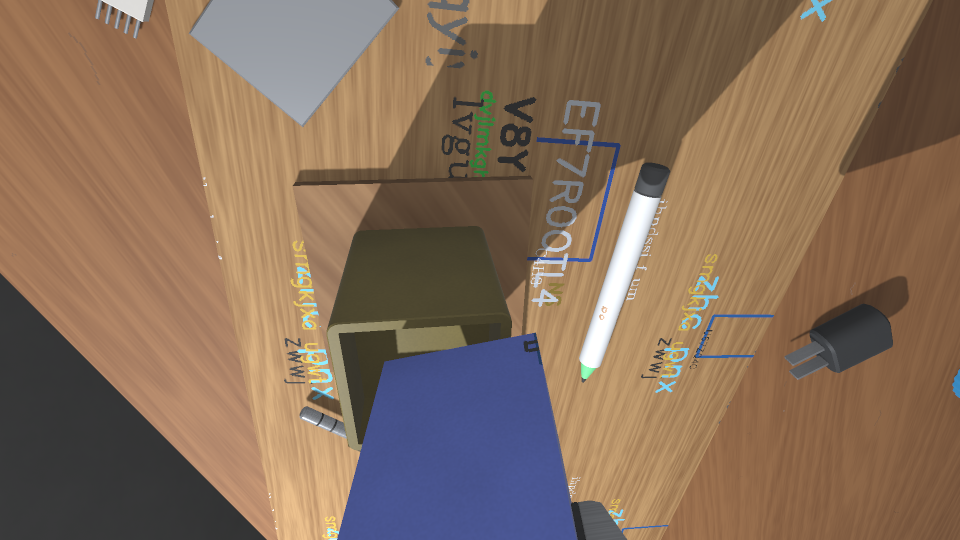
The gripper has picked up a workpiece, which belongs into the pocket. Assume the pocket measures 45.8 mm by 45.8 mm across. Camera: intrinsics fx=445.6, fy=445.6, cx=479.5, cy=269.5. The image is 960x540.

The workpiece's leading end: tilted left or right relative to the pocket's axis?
Right
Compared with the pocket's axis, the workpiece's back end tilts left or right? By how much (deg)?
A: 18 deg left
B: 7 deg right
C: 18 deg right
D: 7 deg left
D
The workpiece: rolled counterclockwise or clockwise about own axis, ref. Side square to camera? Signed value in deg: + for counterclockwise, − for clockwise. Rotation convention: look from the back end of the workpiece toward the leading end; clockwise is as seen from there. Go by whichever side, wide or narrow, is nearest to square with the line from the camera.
+13
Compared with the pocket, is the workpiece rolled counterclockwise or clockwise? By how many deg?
Counterclockwise, 14 deg
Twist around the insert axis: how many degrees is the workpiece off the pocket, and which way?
14°, counterclockwise
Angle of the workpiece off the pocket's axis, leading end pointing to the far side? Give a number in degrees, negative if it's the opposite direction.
+1
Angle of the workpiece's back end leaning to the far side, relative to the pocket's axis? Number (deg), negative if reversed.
-1
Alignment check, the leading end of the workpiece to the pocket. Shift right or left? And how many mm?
Left, 15.4 mm
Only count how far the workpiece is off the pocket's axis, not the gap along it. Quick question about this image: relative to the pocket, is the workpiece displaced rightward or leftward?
It's displaced rightward.
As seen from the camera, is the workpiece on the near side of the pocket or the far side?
far
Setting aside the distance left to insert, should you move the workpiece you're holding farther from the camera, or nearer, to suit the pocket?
Nearer
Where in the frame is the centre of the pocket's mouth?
[425, 387]
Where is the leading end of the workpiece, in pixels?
[476, 402]
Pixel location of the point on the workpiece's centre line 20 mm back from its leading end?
[477, 457]
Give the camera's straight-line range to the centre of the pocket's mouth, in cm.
14.4 cm
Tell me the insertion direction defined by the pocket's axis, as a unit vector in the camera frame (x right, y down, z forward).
[-0.12, -0.49, 0.86]
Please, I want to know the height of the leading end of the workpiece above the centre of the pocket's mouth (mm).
4.7 mm
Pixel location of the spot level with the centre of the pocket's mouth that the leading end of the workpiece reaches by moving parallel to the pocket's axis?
[475, 391]
